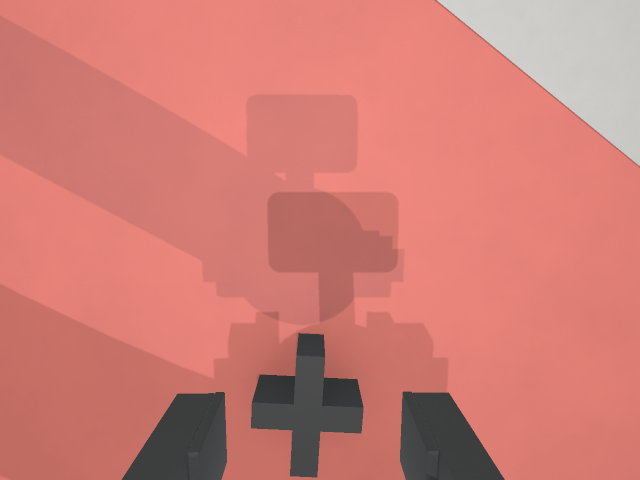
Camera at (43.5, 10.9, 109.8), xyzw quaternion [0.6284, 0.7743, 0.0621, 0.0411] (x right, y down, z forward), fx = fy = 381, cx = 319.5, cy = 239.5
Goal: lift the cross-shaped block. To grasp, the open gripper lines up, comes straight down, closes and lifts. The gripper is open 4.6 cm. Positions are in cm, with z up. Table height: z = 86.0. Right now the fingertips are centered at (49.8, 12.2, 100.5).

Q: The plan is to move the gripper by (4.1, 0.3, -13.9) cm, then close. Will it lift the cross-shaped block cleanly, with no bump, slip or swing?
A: Yes

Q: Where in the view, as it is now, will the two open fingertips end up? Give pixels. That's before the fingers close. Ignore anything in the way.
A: (269, 347) and (341, 347)

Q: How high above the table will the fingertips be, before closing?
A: 0.6 cm

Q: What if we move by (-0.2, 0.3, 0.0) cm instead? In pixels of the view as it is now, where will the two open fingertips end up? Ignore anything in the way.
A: (237, 423) and (411, 422)

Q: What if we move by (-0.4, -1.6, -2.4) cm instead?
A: (195, 360) and (338, 360)

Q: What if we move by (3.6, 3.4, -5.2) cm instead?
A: (320, 440) and (430, 439)
